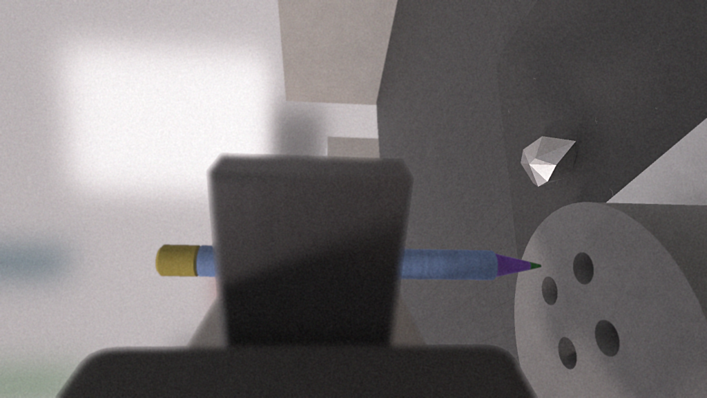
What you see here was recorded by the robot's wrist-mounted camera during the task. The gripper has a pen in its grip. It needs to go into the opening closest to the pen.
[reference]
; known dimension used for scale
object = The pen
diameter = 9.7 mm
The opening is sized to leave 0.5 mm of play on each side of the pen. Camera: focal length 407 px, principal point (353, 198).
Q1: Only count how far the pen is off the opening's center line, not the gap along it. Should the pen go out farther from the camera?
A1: No
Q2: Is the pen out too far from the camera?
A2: Yes
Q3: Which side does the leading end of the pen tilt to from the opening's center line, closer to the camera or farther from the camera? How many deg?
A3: 0°
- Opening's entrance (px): (583, 268)
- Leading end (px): (540, 265)
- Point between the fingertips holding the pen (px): (314, 253)
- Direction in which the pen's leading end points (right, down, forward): [1.00, 0.03, 0.09]
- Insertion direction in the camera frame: [1.00, 0.03, 0.09]
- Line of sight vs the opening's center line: 56°
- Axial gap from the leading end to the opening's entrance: 0.0133 m
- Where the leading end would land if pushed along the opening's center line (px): (578, 266)
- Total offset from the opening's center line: 0.0024 m
